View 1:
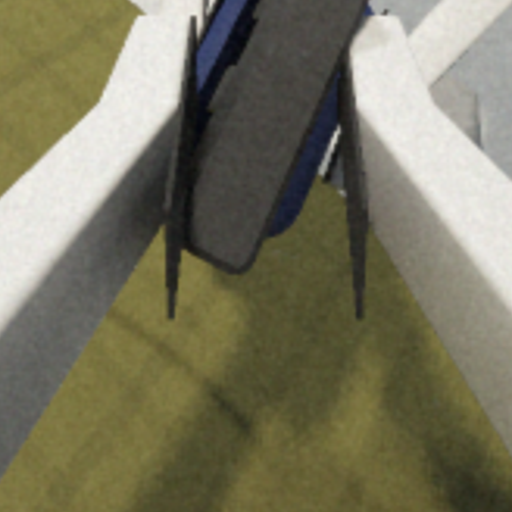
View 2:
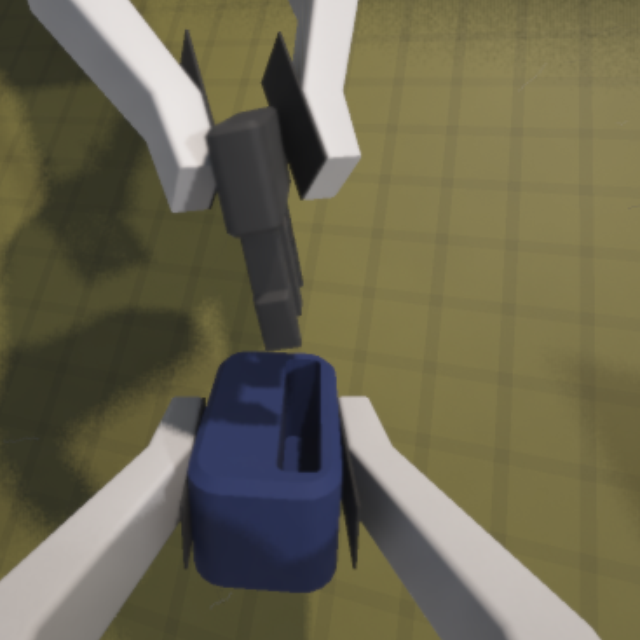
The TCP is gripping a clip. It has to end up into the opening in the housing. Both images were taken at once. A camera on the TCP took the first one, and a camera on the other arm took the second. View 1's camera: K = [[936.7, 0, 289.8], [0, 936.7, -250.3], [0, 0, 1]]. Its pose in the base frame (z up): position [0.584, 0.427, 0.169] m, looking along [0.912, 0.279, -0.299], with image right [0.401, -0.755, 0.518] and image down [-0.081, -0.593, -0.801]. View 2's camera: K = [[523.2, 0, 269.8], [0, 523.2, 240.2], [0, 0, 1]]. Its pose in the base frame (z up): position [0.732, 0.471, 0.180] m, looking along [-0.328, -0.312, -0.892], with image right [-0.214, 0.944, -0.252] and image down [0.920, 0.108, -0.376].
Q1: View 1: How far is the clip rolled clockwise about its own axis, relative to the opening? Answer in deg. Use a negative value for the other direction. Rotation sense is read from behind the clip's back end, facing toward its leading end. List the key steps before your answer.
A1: Across its leading end, its midline runs from [187, 197] to [279, 7]
Matched to the opening, that would run from [186, 196] to [280, 7]
So it's rolled about 1° anticlockwise
Final answer: -1
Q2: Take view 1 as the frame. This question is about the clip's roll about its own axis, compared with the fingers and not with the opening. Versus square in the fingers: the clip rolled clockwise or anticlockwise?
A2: clockwise
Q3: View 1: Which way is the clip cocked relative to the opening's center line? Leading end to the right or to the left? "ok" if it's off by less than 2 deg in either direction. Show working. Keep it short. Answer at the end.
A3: Leading end at [235, 98]
30 mm back along its center line: [269, 96]
If it were straight, that would be at [231, 67]
The difference has a component of 39.3 px to the right
At about 7.87 px/mm, that's 39.3 / 7.87 = 5.0 mm
Its back end leans asin(5.0 / 30) = 10° that way, so its leading end points to the left
Final answer: left
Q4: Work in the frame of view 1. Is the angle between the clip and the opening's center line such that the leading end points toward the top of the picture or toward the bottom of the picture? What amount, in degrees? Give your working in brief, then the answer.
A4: Leading end at [235, 98]
30 mm back along its center line: [269, 96]
If it were straight, that would be at [231, 67]
The difference has a component of 27.9 px toward the bottom of the picture
At about 8.26 px/mm, that's 27.9 / 8.26 = 3.4 mm
Its back end leans asin(3.4 / 30) = 7° that way, so its leading end points toward the top of the picture
Final answer: 7 deg up
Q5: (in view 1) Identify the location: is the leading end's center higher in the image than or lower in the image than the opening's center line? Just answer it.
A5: lower
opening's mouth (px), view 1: [236, 68]
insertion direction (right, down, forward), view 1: [-0.03, 0.46, 0.89]
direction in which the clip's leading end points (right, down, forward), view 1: [-0.20, 0.35, 0.92]
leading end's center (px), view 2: [286, 312]
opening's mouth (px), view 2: [301, 406]
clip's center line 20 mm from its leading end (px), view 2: [267, 219]
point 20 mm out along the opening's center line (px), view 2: [303, 320]
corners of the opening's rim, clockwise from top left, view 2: [286, 358], [320, 360], [322, 473], [275, 470]
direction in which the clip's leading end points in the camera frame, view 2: [0.20, 0.94, 0.28]
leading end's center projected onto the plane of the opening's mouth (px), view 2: [286, 387]
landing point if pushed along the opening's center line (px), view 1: [237, 112]
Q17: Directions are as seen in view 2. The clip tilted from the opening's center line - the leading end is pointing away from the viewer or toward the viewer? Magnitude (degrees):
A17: 2 deg toward
